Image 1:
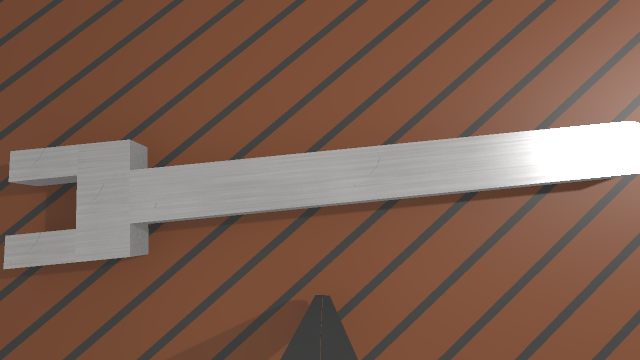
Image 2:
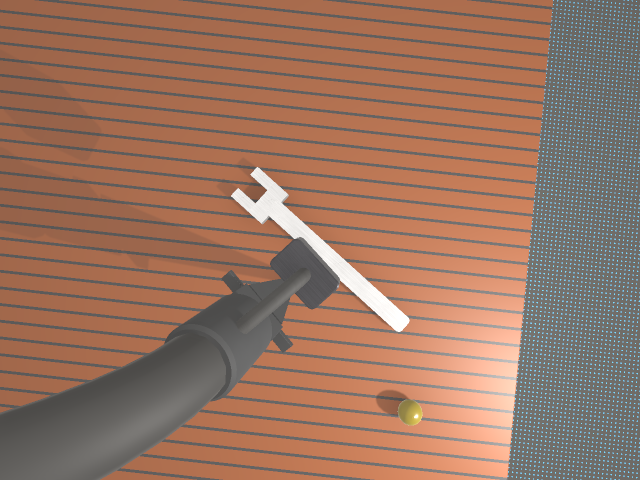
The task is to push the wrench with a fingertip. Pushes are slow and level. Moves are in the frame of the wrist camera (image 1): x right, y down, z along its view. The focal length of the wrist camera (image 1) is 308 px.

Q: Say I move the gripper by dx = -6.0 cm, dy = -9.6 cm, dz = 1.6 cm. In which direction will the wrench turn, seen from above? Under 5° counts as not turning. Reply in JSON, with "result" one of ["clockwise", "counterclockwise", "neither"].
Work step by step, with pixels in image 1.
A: The push goes from (322, 304) to (204, 103).
In image 1, it goes mostly up.
The center of mass is at (299, 182).
The push's line passes left of the center of mass.
Pushing up, left of the center of mass, turns it clockwise.
Answer: {"result": "clockwise"}

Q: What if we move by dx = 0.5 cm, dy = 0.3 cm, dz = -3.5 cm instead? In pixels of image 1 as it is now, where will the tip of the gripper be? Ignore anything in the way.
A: (336, 354)

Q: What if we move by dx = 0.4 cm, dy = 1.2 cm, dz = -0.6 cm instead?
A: (331, 339)

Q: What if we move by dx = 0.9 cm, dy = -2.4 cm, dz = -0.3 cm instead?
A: (341, 253)

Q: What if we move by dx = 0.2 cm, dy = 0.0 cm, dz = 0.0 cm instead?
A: (327, 304)
